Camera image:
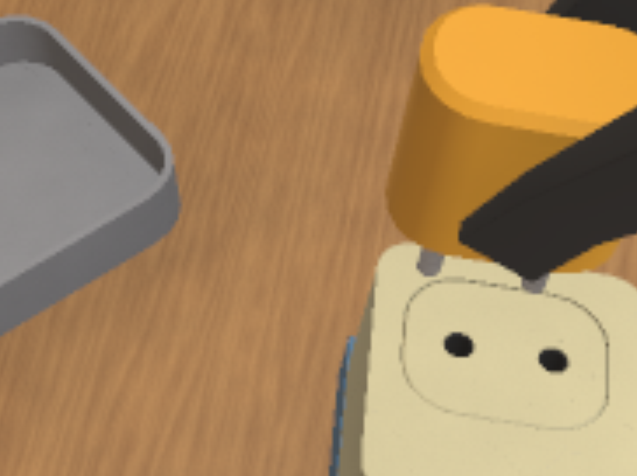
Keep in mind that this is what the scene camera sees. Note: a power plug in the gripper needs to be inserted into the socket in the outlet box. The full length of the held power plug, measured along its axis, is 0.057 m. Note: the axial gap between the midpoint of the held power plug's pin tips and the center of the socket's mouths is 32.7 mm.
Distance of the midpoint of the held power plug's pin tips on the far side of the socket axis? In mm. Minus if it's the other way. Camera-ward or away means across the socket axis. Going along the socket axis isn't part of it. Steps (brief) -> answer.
Tip at (480, 277), socket at (506, 352)
Gap along the axis ≈ 32.7 mm
Pushed straight in, it lands at (442, 380)
Its miss has a component of 48.6 px nearer to the camera
Scale that way ≈ 4.06 px/mm
Offset = 48.6 / 4.06 = 12.0 mm
Final answer: -12.0
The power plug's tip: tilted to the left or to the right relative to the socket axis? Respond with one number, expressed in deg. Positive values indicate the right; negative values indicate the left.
+1
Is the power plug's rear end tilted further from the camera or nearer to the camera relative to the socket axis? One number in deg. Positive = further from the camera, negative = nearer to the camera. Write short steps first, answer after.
Tip at (480, 277)
50 mm back along its center line: (542, 94)
If it were straight, that would be at (550, 85)
The difference has a component of 11.1 px nearer to the camera
At about 4.42 px/mm, that's 11.1 / 4.42 = 2.5 mm
Its rear end leans asin(2.5 / 50) = 3° that way, so its tip points further from the camera
Final answer: -3
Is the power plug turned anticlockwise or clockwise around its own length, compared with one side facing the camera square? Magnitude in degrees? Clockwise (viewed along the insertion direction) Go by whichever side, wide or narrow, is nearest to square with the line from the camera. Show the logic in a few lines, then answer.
Across its tip, its midline runs from (416, 266) to (543, 287)
Square to the camera, that would run from (419, 256) to (541, 297)
So it's rolled about 12° anticlockwise
Final answer: 12° anticlockwise
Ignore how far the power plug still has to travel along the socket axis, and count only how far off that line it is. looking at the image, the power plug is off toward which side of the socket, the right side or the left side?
the left side
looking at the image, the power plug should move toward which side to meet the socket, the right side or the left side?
the right side
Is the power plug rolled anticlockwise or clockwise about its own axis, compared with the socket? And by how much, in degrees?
1° clockwise
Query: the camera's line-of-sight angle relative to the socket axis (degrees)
39
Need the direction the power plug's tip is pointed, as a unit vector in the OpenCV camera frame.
[-0.13, 0.56, 0.82]
